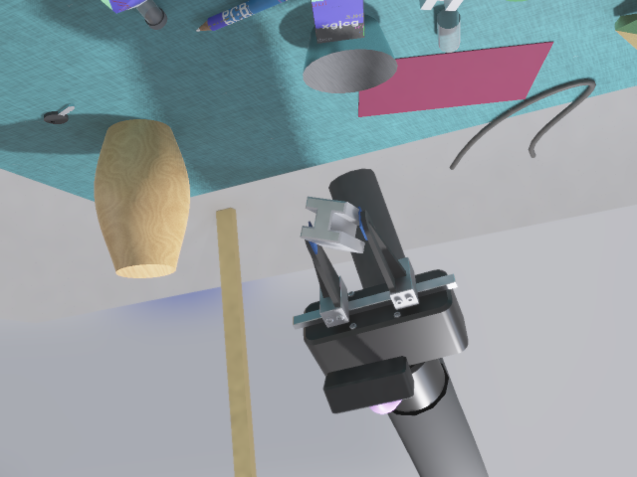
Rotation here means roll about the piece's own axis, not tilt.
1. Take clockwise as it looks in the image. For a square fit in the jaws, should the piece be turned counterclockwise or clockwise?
Counterclockwise
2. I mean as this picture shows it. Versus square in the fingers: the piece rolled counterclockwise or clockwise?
Clockwise
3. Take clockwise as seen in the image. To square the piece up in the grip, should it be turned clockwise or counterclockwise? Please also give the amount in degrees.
Counterclockwise, 24 degrees
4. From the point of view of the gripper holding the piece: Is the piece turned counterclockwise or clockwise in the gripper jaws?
Counterclockwise
